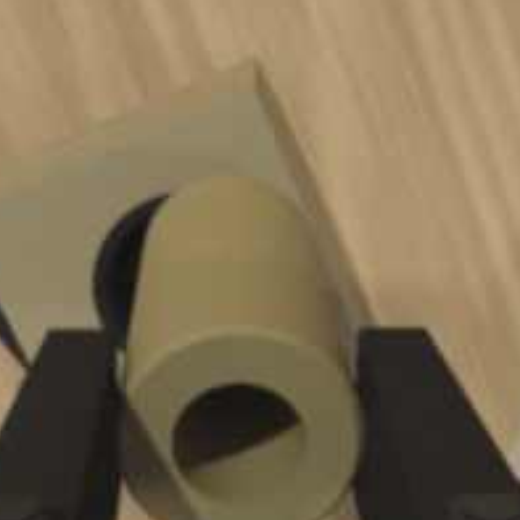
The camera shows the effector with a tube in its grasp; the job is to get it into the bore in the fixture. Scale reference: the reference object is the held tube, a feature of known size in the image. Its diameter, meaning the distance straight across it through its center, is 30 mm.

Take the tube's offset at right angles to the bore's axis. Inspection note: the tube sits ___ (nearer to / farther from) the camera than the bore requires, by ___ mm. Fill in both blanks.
Nearer to, 11 mm
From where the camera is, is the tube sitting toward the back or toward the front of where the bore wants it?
front
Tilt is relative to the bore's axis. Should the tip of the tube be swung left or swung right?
It should be swung right.
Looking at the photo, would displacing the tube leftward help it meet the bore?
Yes
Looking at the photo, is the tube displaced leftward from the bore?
No
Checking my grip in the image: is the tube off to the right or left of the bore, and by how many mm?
Right, 6 mm
